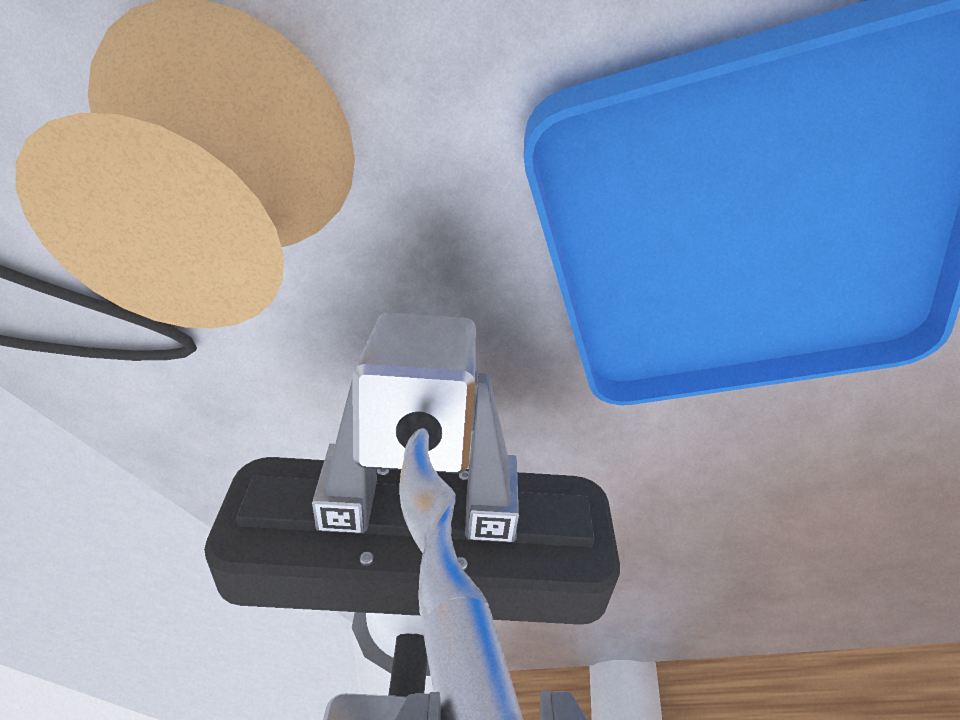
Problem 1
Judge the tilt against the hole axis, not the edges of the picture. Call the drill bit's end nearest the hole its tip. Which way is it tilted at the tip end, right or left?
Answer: left
